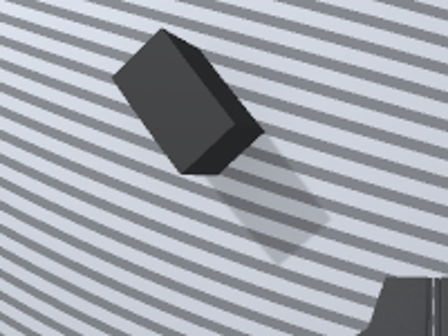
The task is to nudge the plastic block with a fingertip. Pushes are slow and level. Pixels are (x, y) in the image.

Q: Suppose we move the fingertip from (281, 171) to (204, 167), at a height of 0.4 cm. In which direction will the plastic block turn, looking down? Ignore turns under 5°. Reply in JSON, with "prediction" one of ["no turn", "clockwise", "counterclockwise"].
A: {"prediction": "clockwise"}
